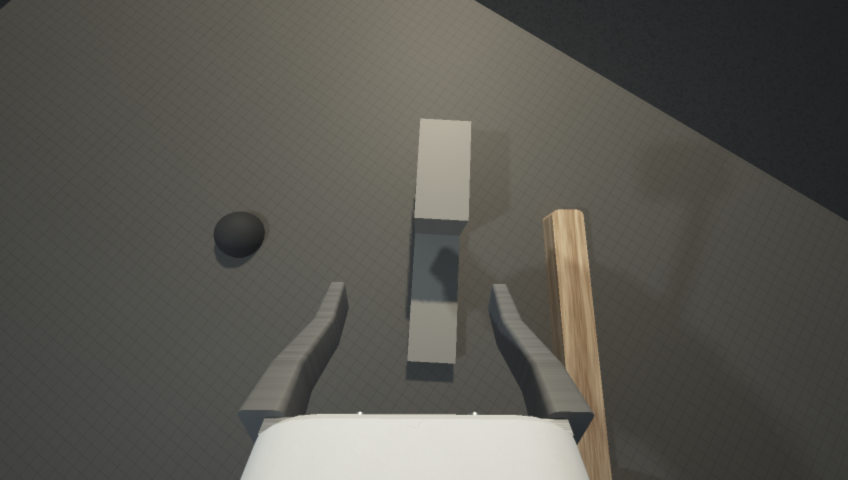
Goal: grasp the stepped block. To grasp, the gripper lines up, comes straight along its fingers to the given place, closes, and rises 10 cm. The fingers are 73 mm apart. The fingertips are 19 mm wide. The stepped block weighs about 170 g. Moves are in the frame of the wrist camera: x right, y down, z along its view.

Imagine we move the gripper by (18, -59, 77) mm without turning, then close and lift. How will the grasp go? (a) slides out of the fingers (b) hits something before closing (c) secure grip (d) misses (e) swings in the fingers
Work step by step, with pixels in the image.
Open fingertips: (395, 199) and (492, 201)
Their height above the table: 27 mm
Way in: clear.
The fingers overlap it by 39 mm from their tips.
Width at the pads: 35 mm
Once gripped, the pads press on it head-on.
Weight: about 170 g
Center of mass: (439, 210)
The pads can hold that.
Answer: c

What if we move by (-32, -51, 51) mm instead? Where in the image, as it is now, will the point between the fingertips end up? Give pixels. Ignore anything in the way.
(371, 207)

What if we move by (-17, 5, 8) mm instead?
(387, 302)

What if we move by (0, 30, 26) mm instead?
(419, 339)

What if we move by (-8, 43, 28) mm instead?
(406, 360)
